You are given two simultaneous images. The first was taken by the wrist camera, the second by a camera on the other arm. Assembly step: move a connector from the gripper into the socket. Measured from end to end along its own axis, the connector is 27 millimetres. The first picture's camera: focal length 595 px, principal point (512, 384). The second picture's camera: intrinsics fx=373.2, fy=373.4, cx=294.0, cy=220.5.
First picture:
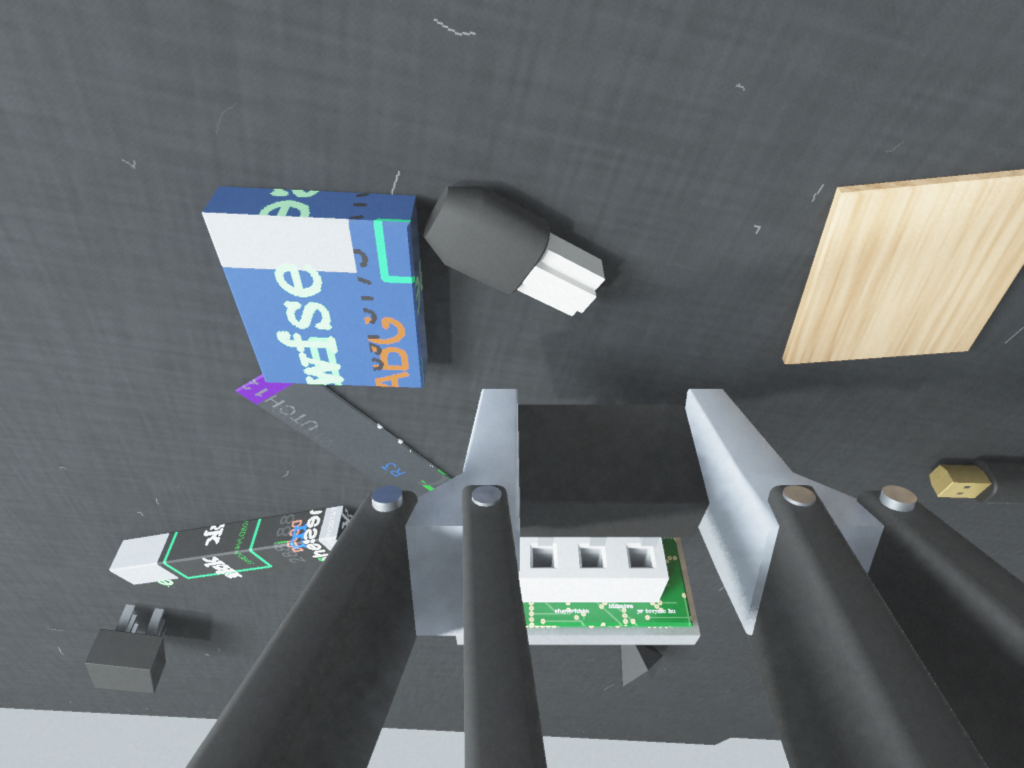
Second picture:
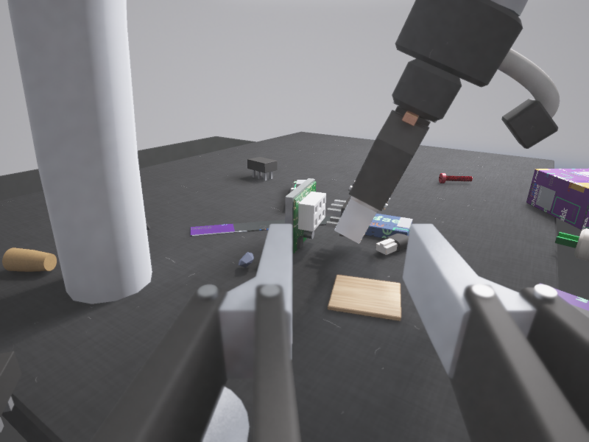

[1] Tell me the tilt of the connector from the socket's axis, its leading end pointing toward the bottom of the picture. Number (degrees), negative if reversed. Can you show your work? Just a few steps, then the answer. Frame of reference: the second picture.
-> Leading end at (330, 212)
10 mm back along its center line: (341, 214)
If it were straight, that would be at (341, 214)
The difference has a component of 0.0 px toward the top of the picture
At about 1.15 px/mm, that's 0.0 / 1.15 = 0.0 mm
Its tail end leans asin(0.0 / 10) = 0° that way
Final answer: 0
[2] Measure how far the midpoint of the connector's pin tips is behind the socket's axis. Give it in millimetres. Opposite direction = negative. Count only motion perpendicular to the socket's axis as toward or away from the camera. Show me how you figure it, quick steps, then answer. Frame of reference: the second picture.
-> The second picture: leading end at (330, 212), socket at (320, 211)
The first picture: leading end at (593, 516), socket at (590, 533)
Let g be the gap along the axis, d the offset away from the second picture's camera, and s the offset downward in the second picture
s ≈ -0.6 mm
In the second picture it looks 9.4 mm out along the axis: 0.97 g + 0.25 d = 9.4
In the first picture it looks 0.1 mm across the axis (right is positive): -0.99 d + 0.11 s = 0.1
Solving: g = 9.7 mm, d = -0.2 mm
Final answer: -0.2
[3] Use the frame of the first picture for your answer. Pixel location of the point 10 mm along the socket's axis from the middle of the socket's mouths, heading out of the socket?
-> (594, 513)
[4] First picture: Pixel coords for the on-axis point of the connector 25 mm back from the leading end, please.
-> (605, 455)
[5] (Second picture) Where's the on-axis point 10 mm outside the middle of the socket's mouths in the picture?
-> (330, 213)
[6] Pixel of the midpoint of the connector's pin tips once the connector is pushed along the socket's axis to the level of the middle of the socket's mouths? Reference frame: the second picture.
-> (320, 211)
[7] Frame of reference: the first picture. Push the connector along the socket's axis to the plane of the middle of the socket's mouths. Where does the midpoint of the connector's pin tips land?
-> (589, 535)
